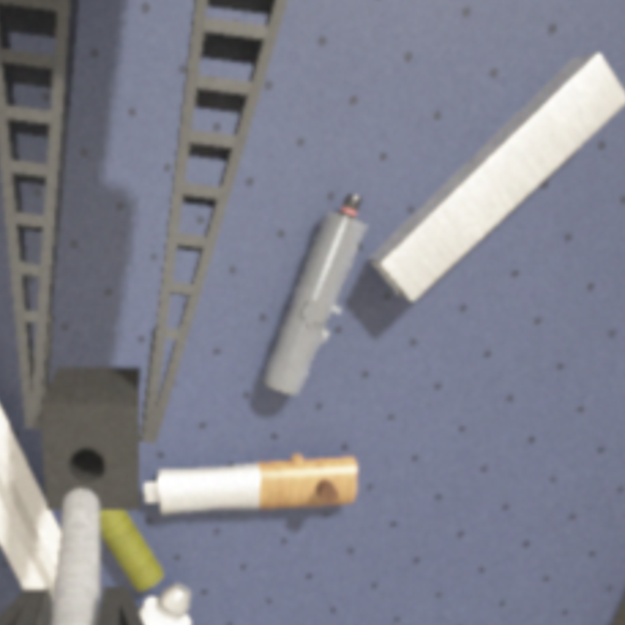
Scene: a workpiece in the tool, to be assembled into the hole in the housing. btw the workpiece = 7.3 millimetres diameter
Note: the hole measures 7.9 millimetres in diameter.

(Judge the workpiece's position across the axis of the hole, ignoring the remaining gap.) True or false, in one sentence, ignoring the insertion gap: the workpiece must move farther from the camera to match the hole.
False, it must not move farther from the camera.
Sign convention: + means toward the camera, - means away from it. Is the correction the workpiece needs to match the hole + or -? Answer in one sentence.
The correction is +.
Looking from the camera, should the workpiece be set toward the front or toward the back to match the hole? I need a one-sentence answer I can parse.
It should be set toward the front.
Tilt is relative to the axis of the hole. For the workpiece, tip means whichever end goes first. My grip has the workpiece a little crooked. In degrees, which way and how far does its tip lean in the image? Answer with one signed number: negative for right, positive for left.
3°
